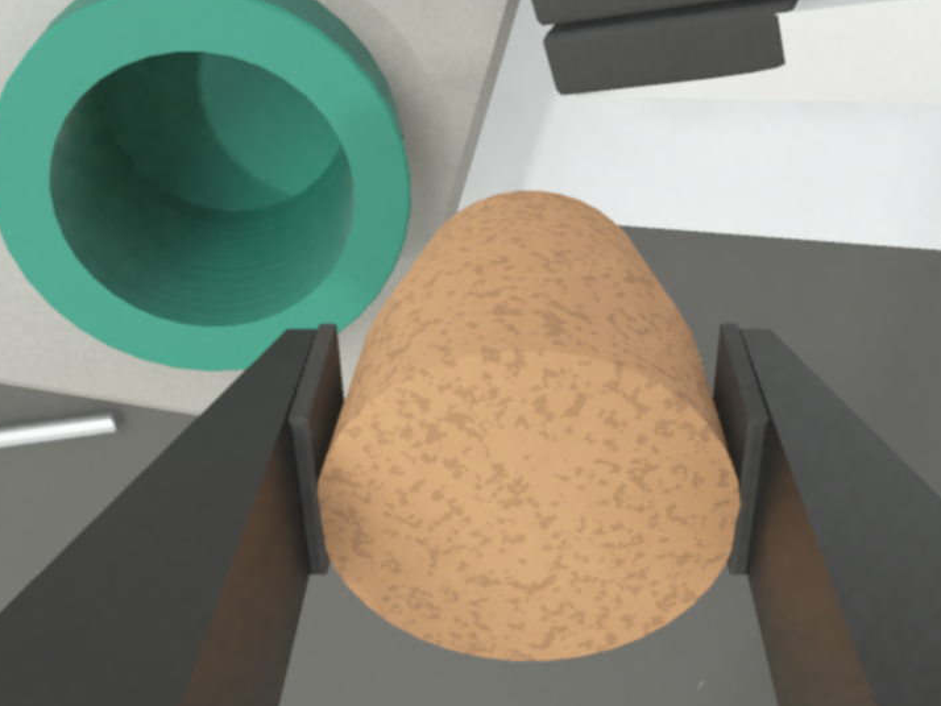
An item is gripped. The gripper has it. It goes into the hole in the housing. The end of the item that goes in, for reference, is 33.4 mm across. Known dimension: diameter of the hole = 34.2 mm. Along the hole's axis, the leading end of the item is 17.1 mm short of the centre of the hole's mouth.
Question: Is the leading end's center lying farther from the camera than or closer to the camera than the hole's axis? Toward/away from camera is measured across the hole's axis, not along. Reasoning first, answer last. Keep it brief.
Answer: Leading end at (530, 292), hole at (206, 198)
Gap along the axis ≈ 17.1 mm
Pushed straight in, it lands at (508, 229)
Its miss has a component of 48.7 px farther from the camera
Scale that way ≈ 7.73 px/mm
Offset = 48.7 / 7.73 = 6.3 mm
Answer: Farther
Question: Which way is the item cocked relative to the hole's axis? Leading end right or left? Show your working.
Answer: Leading end at (530, 292)
30 mm back along its center line: (528, 471)
If it were straight, that would be at (584, 448)
The difference has a component of 54.9 px left
At about 11.18 px/mm, that's 54.9 / 11.18 = 4.9 mm
Its back end leans asin(4.9 / 30) = 9° that way, so its leading end points right
Answer: Right
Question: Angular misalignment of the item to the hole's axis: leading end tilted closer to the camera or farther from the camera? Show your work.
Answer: Leading end at (530, 292)
30 mm back along its center line: (528, 471)
If it were straight, that would be at (584, 448)
The difference has a component of 21.5 px farther from the camera
At about 9.17 px/mm, that's 21.5 / 9.17 = 2.3 mm
Its back end leans asin(2.3 / 30) = 4° that way, so its leading end points closer to the camera
Answer: Closer
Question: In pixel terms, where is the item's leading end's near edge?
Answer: (530, 190)
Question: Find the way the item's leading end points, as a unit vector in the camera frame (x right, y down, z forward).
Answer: [0.01, -0.58, 0.81]
